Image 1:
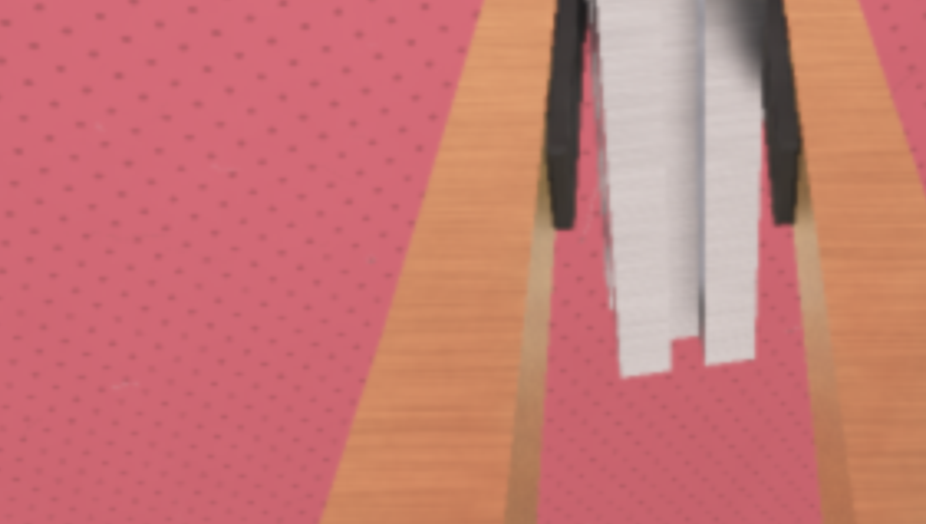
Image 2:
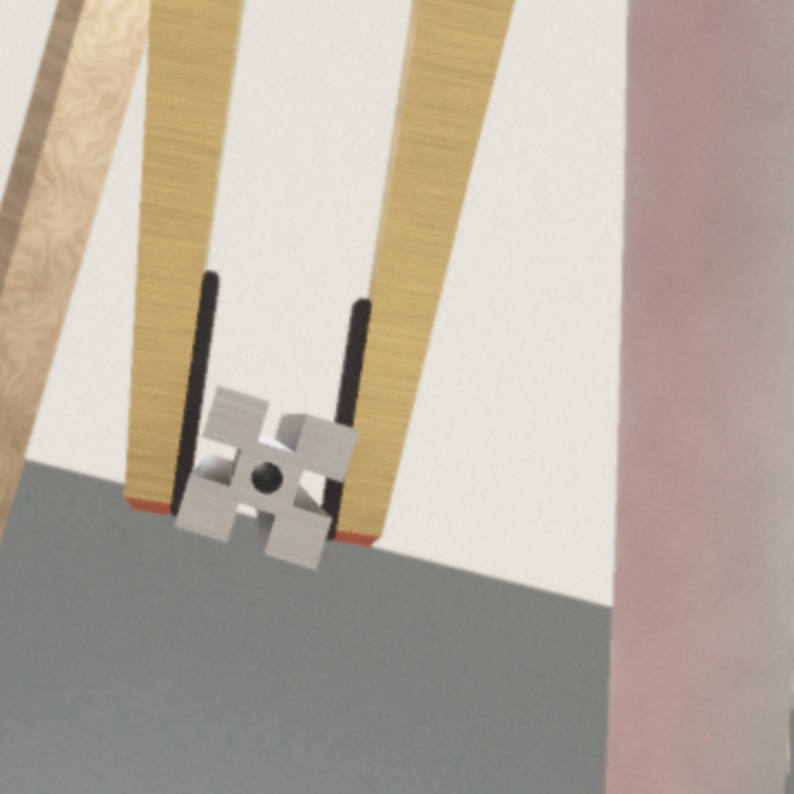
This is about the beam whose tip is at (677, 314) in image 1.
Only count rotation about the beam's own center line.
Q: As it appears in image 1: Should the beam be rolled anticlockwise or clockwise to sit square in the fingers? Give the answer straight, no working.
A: Clockwise
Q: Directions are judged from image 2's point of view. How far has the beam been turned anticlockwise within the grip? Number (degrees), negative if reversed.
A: -9
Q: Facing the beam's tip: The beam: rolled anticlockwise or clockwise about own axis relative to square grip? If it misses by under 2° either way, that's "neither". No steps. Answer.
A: Clockwise
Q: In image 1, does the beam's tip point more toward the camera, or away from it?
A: Away
